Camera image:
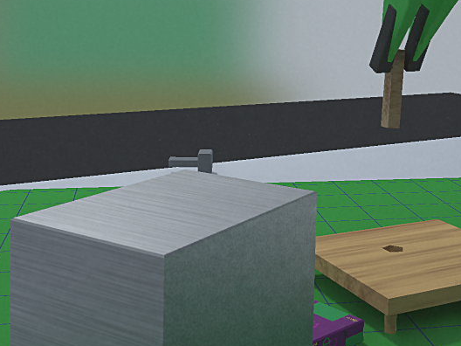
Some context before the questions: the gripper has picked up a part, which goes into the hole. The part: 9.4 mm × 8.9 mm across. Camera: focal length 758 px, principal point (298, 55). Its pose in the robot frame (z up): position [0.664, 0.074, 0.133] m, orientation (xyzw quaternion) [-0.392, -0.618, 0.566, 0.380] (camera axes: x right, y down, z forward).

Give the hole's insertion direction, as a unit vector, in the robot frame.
[0.00, 0.00, -1.00]
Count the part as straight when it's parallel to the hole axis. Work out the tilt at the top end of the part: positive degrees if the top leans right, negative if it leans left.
+2°
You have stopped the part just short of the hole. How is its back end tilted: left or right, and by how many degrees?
Right, 2°
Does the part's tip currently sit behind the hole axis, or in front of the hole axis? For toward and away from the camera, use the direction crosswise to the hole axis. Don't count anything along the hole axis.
in front
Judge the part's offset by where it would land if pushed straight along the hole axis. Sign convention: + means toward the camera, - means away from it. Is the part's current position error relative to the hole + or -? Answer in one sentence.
The error is +.
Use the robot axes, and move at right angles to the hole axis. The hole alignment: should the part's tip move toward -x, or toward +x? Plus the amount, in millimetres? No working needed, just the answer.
-x, 4.9 mm
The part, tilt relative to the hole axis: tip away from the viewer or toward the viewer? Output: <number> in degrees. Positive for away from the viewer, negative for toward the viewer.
-2
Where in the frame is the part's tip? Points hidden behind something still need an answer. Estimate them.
(391, 126)
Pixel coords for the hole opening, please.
(393, 248)
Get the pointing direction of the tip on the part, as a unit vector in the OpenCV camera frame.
[-0.07, 1.00, 0.05]
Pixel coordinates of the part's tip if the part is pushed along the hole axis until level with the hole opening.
(386, 251)
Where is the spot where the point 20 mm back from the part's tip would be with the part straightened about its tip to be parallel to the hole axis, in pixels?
(392, 85)
